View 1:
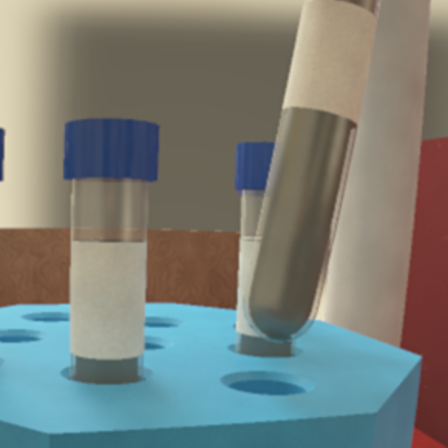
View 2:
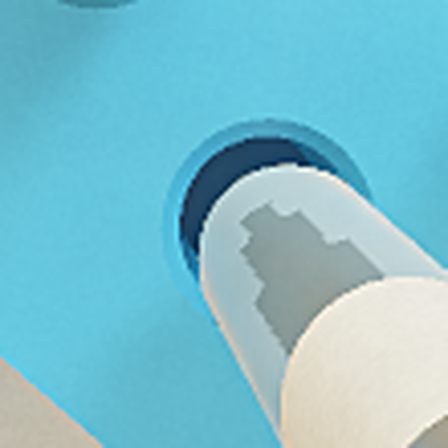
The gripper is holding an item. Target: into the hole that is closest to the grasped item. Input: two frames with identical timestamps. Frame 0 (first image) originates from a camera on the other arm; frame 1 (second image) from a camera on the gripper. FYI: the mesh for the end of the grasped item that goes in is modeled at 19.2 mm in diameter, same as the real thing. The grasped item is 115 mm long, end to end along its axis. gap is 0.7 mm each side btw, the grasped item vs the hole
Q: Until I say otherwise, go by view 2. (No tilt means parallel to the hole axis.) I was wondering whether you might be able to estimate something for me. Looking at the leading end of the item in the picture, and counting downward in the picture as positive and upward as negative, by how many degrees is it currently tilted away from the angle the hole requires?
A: -8°

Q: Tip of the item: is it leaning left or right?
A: Left.

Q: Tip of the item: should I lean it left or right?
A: Right.

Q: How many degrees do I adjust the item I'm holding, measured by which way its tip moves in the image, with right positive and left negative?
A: 6°
